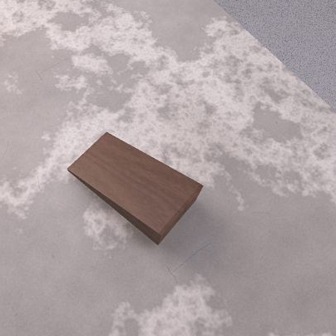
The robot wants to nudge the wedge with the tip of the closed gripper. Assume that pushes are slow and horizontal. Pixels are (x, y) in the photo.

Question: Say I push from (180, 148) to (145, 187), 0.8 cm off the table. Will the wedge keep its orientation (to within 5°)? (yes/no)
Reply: yes
